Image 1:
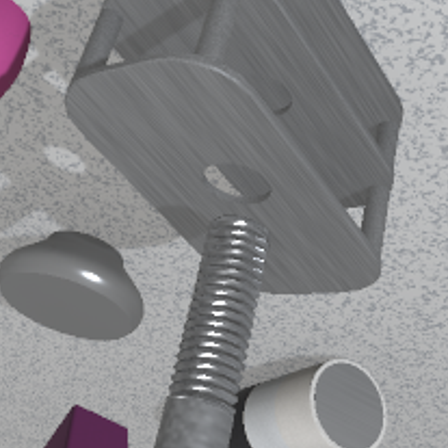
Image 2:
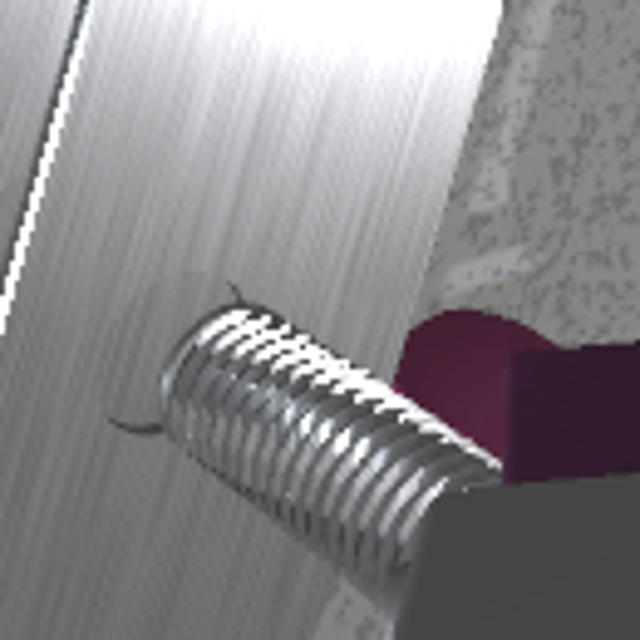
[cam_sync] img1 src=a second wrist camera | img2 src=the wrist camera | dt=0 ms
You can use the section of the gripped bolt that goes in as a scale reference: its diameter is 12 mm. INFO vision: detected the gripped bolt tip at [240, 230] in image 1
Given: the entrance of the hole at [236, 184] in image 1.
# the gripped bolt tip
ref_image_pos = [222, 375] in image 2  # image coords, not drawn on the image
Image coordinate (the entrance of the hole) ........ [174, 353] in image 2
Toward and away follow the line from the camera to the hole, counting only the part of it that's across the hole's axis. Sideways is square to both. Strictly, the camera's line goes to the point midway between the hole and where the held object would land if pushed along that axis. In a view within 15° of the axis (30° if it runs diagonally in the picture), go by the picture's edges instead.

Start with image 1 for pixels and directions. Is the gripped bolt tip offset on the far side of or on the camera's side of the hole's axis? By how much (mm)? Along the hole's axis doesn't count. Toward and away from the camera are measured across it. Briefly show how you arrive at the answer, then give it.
Image 1: tip at [240, 230], hole at [236, 184]
Image 2: tip at [222, 375], hole at [174, 353]
Let g be the gap along the axis, d the offset away from image 1's camera, and s the offset to the right in image 1
s ≈ 2.9 mm
In image 1 it looks 8.1 mm out along the axis: 0.84 g + 0.54 d - 0.01 s = 8.1
In image 2 it looks -1.1 mm across the axis (down is positive): -1.0 d - 0.08 s = -1.1
Solving: g = 9.1 mm, d = 0.9 mm
So: Far side, 0.9 mm
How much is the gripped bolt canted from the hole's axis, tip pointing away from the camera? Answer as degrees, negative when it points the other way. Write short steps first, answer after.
If it were straight, the gripped bolt would be seen about 60° from end-on
It's seen about 63° from end-on
Its rear end leans 63 - 60 = 3° away from the camera, so its tip points towards the camera
So: -3
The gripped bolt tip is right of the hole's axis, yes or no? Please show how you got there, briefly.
Tip at [240, 230], hole at [236, 184]
Gap along the axis ≈ 9.0 mm
Pushed straight in, it lands at [250, 190]
Its miss has a component of 15.2 px right
Scale that way ≈ 5.27 px/mm
Offset = 15.2 / 5.27 = 2.9 mm
So: Yes
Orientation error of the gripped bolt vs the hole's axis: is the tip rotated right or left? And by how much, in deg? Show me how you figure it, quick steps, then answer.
Tip at [240, 230]
30 mm back along its center line: [204, 385]
If it were straight, that would be at [202, 381]
The difference has a component of 3.6 px right
At about 6.03 px/mm, that's 3.6 / 6.03 = 0.6 mm
Its rear end leans asin(0.6 / 30) = 1° that way, so its tip points left
So: Left, 1 degree
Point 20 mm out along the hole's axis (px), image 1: [212, 275]
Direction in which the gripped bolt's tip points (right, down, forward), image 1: [0.26, -0.82, 0.52]
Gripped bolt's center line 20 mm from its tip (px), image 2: [380, 490]
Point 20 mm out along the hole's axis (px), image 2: [312, 476]
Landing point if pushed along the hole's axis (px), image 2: [163, 323]
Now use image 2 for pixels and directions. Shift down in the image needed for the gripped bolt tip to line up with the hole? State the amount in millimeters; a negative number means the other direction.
+1.1
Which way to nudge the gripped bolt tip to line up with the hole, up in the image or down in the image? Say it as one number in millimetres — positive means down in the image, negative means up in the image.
+1.1
